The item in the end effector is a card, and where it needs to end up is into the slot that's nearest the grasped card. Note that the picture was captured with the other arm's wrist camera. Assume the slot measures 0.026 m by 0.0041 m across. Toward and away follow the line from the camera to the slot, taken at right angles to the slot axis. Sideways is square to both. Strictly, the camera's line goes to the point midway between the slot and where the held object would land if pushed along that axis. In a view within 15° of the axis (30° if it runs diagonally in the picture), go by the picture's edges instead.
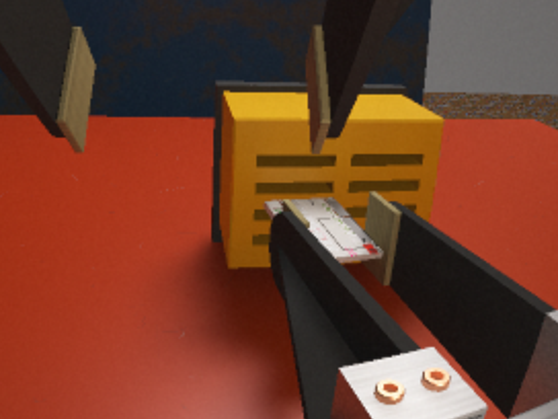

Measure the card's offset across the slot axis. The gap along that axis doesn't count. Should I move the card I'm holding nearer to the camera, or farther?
I should move it nearer.
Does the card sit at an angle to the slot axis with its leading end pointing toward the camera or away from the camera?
toward
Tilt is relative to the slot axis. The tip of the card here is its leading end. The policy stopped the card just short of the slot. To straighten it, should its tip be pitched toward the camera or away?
Its tip should be pitched away from the camera.
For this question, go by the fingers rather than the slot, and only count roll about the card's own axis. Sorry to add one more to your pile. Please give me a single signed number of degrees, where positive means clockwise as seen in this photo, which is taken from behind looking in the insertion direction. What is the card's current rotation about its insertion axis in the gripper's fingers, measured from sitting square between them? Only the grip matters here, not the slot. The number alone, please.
4
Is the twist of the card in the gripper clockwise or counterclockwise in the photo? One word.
clockwise
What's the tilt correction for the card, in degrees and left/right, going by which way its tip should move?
7° right
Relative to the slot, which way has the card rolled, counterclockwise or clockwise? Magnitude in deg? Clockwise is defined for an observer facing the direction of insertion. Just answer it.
clockwise, 4 deg
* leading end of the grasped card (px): (299, 201)
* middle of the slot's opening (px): (294, 188)
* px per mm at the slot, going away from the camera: 2.8
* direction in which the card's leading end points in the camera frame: [-0.31, -0.35, 0.88]
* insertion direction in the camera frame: [-0.11, -0.23, 0.97]
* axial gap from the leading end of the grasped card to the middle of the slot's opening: 6.8 mm
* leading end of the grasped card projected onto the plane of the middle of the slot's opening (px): (294, 193)
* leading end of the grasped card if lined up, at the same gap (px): (299, 196)
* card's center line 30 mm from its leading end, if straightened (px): (322, 245)
